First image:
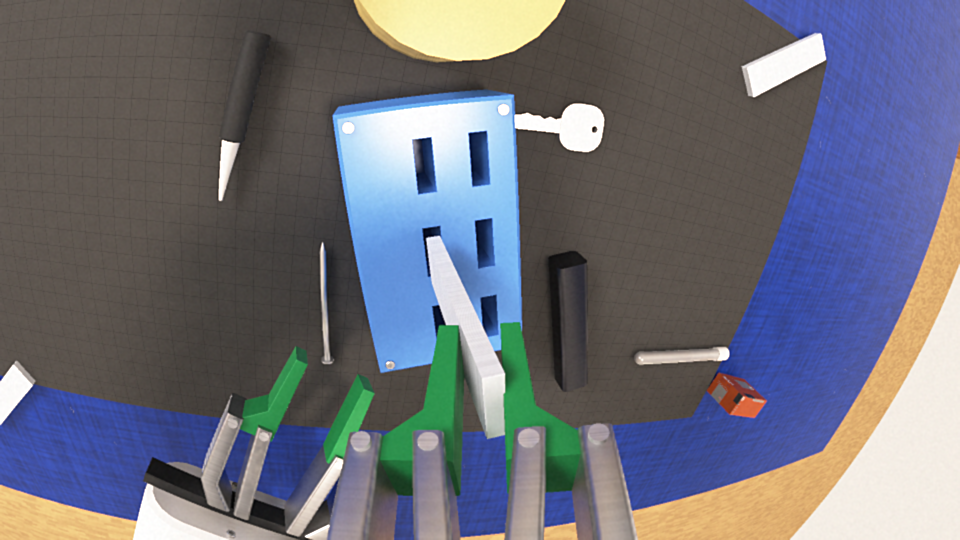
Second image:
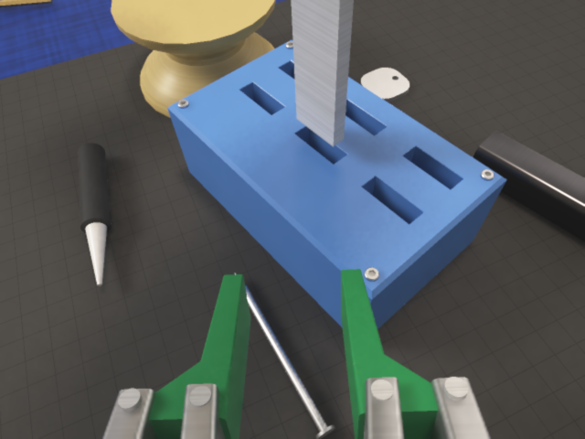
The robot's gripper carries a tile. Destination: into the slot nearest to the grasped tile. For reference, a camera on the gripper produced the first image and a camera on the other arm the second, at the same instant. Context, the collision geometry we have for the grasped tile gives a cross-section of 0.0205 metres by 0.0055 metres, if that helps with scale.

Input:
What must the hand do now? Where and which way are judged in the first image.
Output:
It's lined up and straight, so guide it straight in.
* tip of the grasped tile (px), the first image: [435, 259]
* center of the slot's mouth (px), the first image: [434, 252]
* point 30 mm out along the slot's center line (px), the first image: [446, 283]
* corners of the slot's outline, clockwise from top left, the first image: [422, 228], [440, 225], [445, 274], [428, 277]
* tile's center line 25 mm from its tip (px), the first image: [446, 287]
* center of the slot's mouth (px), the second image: [320, 143]
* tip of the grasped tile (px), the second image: [319, 129]
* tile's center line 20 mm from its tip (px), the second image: [320, 86]
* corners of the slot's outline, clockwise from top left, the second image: [294, 133], [308, 124], [347, 154], [333, 164]
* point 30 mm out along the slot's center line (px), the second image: [321, 80]
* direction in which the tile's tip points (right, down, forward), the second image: [0.04, 0.57, 0.82]
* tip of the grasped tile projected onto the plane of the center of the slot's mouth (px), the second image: [319, 144]
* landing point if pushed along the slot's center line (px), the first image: [432, 252]
